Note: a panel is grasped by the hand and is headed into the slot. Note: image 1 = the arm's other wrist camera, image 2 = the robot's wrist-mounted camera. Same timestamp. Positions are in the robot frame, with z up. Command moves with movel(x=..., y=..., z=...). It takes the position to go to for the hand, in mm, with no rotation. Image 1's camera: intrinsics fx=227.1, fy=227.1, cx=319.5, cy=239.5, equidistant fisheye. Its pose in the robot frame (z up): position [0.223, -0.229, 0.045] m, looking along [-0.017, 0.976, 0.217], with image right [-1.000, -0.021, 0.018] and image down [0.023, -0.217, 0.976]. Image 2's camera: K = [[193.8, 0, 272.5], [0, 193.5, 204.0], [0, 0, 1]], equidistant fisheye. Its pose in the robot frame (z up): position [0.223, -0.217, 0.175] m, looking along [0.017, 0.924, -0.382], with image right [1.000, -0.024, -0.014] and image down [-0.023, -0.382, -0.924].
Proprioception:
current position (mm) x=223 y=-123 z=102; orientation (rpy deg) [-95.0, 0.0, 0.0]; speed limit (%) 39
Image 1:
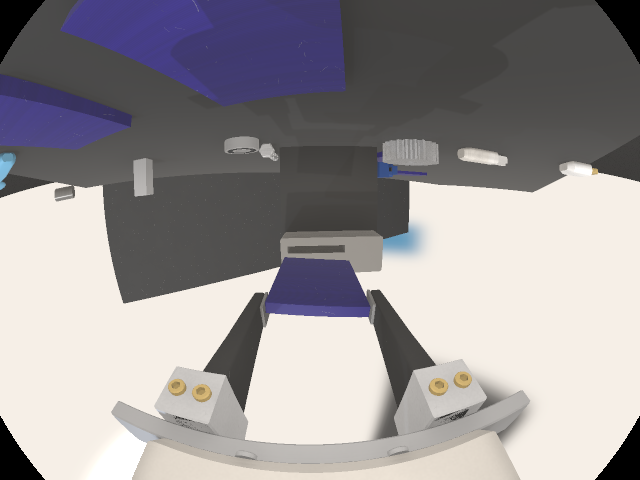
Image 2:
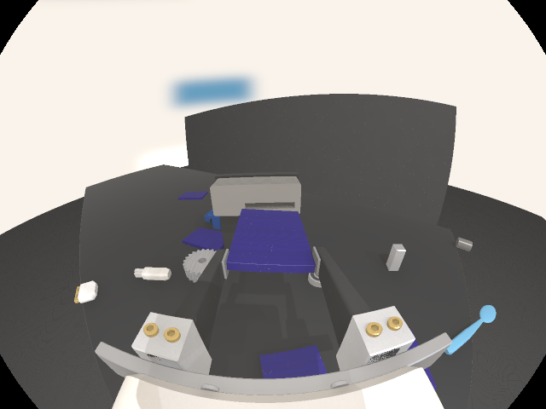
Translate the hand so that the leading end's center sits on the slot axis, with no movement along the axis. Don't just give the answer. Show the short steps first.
Now at x=223 y=-123 z=102
Move by x=0 y=0 z=-4
x: 223 + 0 = 223
y: -123 + 0 = -123
z: 102 - 4 = 98
Final answer: movel(x=223, y=-123, z=98)

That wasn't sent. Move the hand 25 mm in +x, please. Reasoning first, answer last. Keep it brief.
Now at x=223 y=-123 z=102
Move by x=25 y=0 z=0
x: 223 + 25 = 248
y: -123 + 0 = -123
z: 102 + 0 = 102
Final answer: movel(x=248, y=-123, z=102)
